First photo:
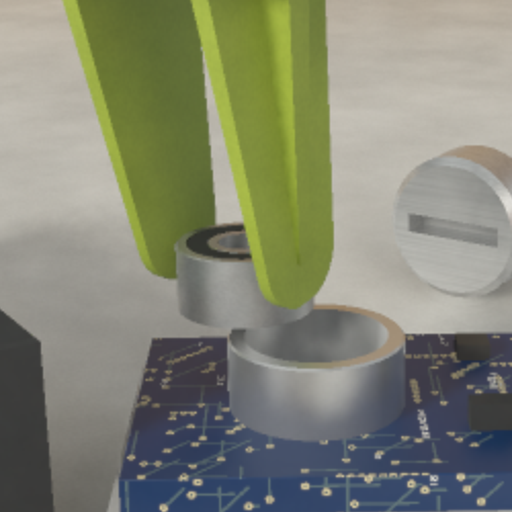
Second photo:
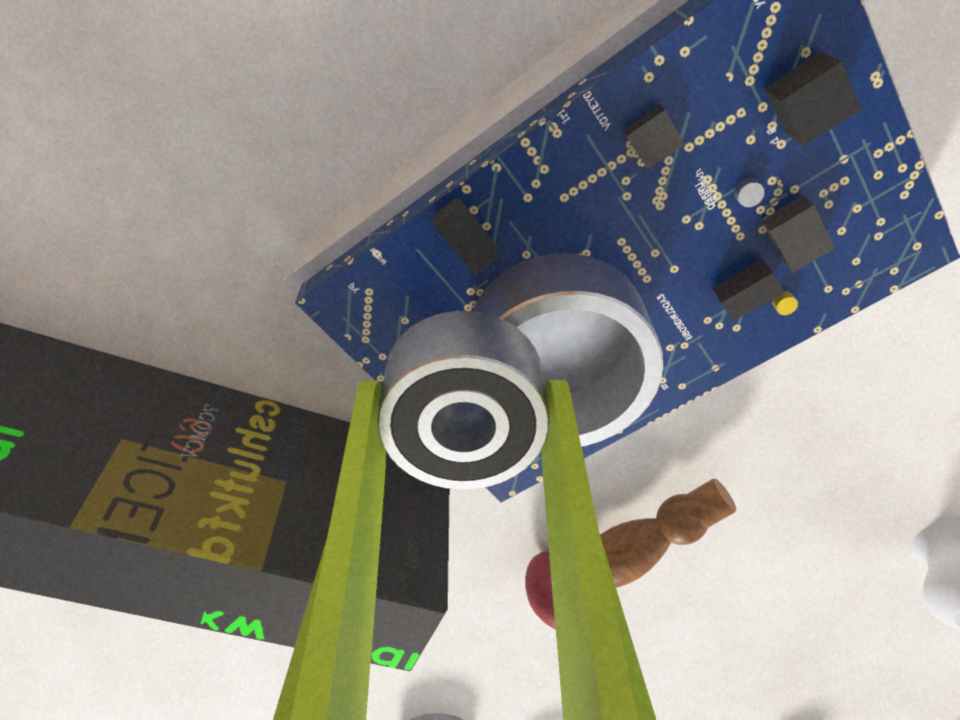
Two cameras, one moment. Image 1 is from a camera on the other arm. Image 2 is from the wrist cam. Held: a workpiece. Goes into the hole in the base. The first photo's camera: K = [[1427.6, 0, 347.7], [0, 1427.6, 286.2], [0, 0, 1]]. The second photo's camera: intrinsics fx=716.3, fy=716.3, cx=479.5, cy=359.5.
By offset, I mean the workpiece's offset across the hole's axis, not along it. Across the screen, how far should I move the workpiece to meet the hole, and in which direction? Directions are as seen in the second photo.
17 mm to the right
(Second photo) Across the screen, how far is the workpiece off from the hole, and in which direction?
17 mm to the left
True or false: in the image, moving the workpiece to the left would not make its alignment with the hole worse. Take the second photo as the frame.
False
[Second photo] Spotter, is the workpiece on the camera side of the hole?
Yes
